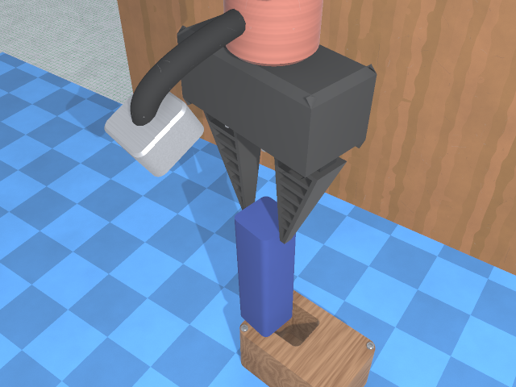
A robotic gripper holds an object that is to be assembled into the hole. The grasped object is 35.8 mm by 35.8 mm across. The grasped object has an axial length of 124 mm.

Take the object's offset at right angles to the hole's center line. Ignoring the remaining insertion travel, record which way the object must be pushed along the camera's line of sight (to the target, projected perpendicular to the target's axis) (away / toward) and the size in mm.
Toward, 6.0 mm
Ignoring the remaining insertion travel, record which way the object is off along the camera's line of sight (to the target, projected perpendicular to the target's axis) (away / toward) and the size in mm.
Away, 6.0 mm
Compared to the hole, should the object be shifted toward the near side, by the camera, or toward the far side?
Toward the near side, 6.0 mm.
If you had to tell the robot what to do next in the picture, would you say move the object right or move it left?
I'd say move it right.
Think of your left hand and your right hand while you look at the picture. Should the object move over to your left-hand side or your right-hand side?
It should move over to the right-hand side.
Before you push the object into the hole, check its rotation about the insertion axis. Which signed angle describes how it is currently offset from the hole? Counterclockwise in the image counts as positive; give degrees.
-7°
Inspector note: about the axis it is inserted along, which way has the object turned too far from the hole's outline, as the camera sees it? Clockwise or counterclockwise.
clockwise
